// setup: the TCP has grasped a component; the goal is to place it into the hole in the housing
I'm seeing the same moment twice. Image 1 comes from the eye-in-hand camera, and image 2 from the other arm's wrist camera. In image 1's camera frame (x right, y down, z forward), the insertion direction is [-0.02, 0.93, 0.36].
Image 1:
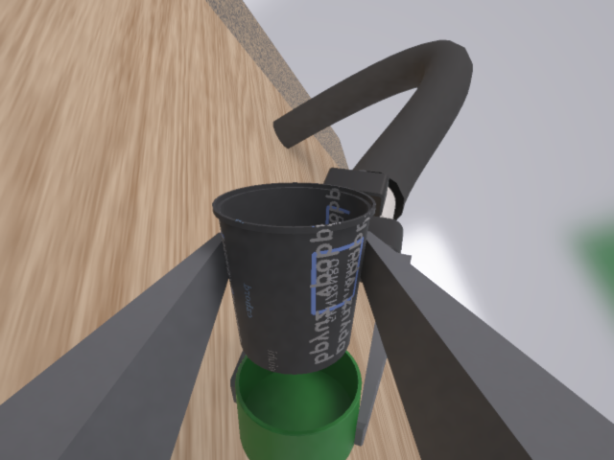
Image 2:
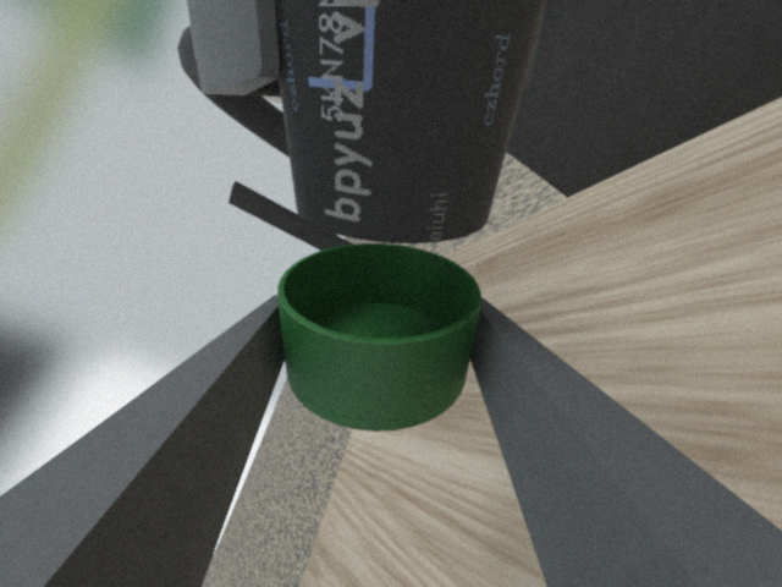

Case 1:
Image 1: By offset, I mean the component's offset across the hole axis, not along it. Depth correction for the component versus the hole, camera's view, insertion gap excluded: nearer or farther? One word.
nearer
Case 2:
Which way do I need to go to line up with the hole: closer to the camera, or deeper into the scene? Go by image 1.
Closer to the camera.
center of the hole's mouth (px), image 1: (298, 373)
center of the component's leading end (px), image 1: (295, 330)
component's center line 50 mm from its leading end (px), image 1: (295, 227)
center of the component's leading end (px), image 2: (392, 206)
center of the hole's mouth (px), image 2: (380, 281)
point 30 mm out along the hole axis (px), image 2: (385, 179)
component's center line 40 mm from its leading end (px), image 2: (404, 21)
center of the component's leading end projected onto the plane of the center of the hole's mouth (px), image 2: (388, 284)
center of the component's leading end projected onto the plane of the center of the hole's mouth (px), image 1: (295, 369)
